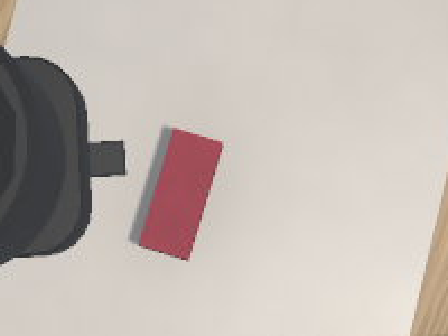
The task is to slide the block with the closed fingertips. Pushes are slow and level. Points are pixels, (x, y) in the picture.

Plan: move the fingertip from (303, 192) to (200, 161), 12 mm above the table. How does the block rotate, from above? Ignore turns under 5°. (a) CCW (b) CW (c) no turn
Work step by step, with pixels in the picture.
In the picture, it goes mostly left.
The center of mass is at (181, 195).
The push's line passes above the center of mass.
Pushing left, above the center of mass, turns it counterclockwise.
Answer: a
